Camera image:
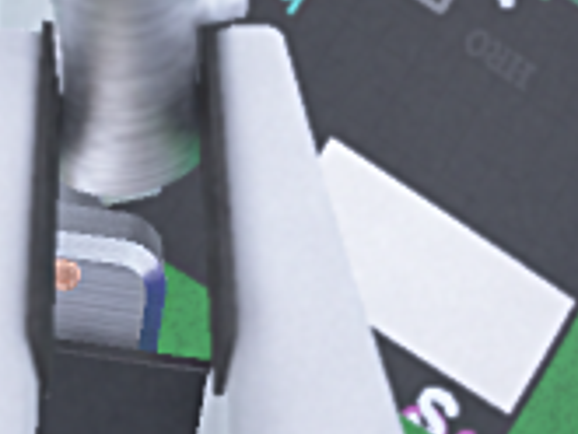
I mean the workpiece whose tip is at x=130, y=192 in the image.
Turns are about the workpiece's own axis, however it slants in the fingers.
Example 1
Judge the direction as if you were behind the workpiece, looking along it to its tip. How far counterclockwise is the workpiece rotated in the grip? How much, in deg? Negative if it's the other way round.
14
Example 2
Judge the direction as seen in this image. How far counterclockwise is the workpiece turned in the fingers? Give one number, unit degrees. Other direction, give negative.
14
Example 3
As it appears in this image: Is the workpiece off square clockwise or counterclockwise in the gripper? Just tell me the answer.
Counterclockwise
